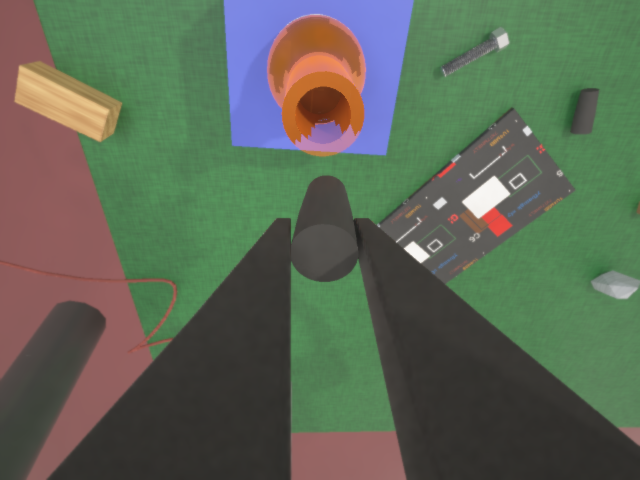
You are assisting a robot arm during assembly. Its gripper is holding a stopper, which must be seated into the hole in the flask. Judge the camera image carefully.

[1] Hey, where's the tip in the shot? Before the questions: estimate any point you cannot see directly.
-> (326, 194)
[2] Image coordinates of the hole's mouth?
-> (323, 116)
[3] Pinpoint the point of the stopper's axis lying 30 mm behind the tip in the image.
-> (324, 251)
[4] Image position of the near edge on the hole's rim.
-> (319, 86)
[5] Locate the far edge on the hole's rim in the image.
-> (326, 143)
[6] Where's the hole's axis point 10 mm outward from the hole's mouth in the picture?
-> (324, 127)
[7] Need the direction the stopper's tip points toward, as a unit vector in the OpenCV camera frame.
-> [0.03, -0.51, 0.86]
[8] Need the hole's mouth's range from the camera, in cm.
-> 9.7 cm
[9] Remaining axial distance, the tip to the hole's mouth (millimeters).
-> Unclear when looking along the axis: about 0 to 6 mm. A look from the side would help.
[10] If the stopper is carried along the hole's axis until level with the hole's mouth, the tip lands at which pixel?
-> (326, 190)
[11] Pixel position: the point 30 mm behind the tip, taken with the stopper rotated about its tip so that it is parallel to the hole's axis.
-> (333, 257)
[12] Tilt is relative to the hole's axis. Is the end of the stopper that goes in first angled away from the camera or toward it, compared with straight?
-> away
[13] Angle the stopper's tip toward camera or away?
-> toward
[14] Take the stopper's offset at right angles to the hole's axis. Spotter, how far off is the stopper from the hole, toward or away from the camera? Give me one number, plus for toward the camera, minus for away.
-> -20.4 mm
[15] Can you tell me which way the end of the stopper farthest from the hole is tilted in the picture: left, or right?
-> Left
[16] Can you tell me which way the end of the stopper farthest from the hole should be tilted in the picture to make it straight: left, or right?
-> Right
